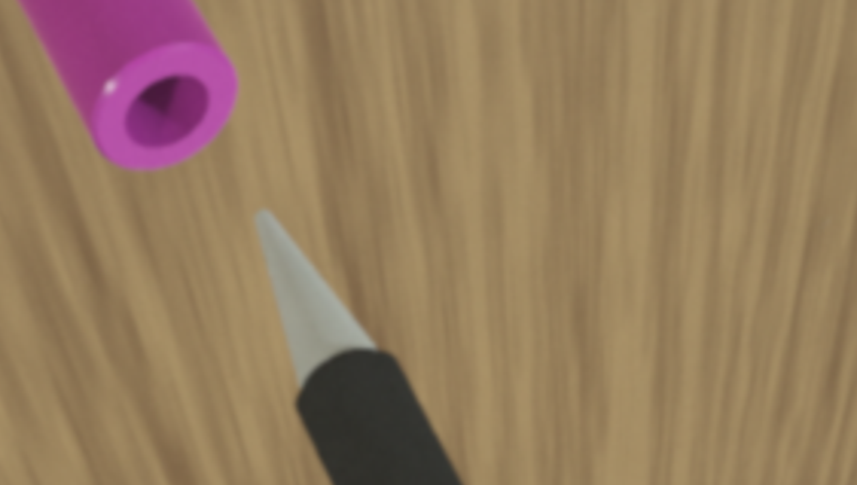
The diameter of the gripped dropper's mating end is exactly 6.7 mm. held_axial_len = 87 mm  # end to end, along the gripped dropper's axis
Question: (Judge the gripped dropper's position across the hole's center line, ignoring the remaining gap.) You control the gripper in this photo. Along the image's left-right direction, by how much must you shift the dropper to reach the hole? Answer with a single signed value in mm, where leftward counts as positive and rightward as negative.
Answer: +2 mm
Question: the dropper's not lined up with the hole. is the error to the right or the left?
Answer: to the right
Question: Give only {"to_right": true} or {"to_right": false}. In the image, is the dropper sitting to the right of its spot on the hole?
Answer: {"to_right": true}
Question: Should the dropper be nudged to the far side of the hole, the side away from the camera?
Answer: No
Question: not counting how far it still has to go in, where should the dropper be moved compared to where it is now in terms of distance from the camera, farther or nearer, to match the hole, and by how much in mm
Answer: nearer, 3 mm
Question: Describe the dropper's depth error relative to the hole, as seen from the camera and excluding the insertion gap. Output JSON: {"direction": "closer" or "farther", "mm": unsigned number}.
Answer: {"direction": "farther", "mm": 3}
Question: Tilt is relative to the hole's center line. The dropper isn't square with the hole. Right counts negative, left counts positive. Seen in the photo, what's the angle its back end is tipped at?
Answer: 3°
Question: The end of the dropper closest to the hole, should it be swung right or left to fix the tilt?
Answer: It should be swung left.
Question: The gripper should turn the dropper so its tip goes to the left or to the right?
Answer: So the tip goes to the left.
